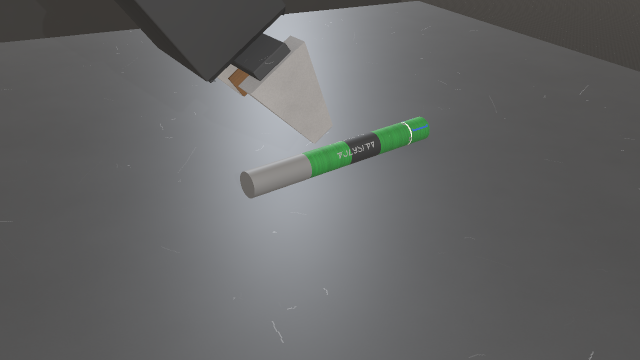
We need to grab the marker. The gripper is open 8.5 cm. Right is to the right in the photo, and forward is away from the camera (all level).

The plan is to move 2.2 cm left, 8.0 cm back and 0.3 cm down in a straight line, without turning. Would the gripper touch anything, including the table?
No
